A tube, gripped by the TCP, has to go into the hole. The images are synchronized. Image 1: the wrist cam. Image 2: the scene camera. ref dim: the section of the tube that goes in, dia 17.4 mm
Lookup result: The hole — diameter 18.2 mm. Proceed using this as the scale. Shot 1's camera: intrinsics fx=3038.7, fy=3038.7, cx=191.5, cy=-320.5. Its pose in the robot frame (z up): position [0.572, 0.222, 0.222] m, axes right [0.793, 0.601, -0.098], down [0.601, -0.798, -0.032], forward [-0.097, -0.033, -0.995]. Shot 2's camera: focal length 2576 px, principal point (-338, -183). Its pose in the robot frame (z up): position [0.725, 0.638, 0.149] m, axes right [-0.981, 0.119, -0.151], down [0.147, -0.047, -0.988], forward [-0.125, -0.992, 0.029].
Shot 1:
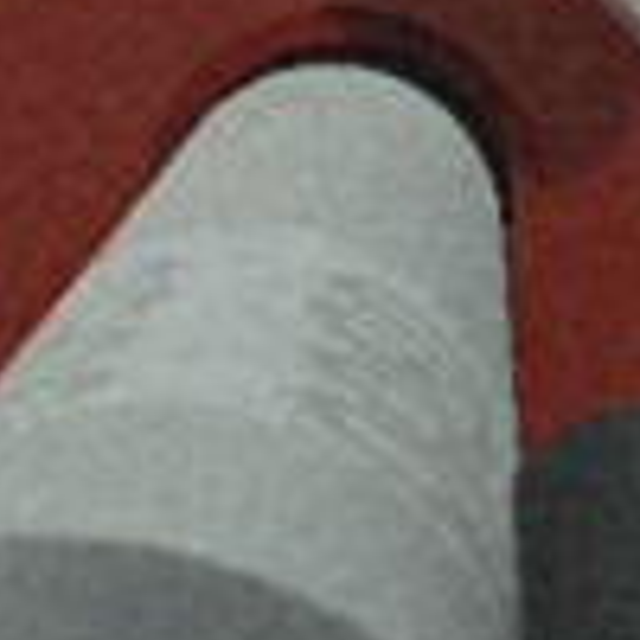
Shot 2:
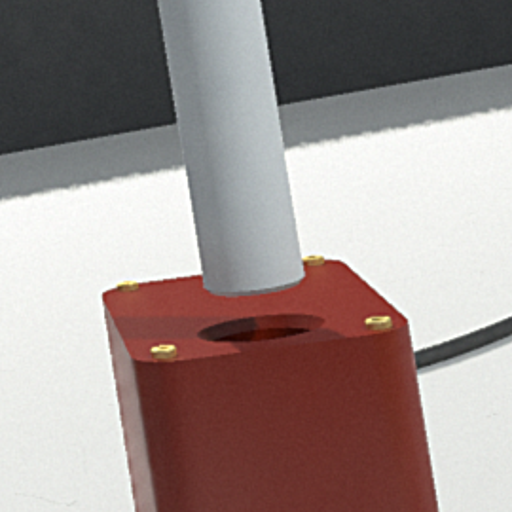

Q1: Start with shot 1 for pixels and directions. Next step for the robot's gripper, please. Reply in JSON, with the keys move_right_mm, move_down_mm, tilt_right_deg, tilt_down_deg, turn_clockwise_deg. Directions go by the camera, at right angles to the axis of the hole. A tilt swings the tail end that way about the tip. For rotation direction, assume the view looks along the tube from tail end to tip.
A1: {"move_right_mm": 0.3, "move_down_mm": 0.0, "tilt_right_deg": 0, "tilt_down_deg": 0, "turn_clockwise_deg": 0}
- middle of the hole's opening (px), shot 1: (344, 213)
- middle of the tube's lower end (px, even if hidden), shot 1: (331, 233)
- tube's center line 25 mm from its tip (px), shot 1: (305, 319)
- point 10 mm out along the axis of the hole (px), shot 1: (334, 241)
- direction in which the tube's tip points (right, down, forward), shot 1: [0.09, 0.03, 1.00]
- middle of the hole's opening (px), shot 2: (260, 327)
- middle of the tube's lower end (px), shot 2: (254, 286)
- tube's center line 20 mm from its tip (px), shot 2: (236, 173)
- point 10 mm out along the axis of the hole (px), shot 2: (251, 271)
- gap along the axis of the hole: 7.3 mm
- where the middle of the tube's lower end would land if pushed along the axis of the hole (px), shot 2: (261, 327)
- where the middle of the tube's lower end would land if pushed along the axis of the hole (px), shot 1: (338, 213)
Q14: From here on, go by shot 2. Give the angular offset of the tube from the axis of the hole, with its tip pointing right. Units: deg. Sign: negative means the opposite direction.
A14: 0
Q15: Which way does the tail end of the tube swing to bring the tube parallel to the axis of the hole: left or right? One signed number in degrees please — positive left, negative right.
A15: 0
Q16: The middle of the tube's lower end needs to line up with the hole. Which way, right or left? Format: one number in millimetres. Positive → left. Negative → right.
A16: 0.1
